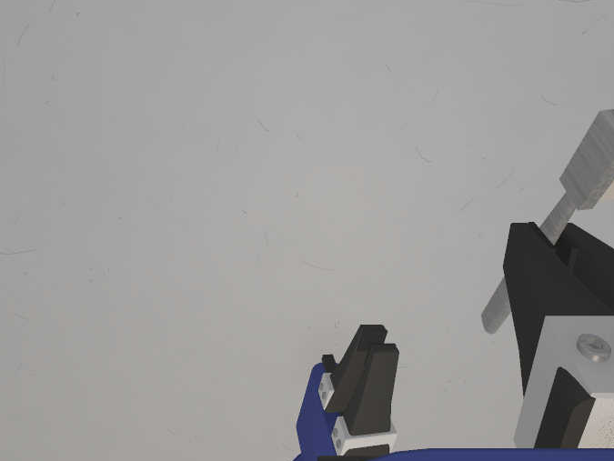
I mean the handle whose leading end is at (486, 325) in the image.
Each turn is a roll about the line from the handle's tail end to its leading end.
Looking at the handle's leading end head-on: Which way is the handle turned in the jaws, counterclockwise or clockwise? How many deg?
7° clockwise
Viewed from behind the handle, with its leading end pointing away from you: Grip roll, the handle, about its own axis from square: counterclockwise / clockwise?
counterclockwise
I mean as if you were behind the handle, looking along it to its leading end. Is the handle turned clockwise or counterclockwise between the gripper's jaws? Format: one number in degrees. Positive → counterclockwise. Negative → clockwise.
7
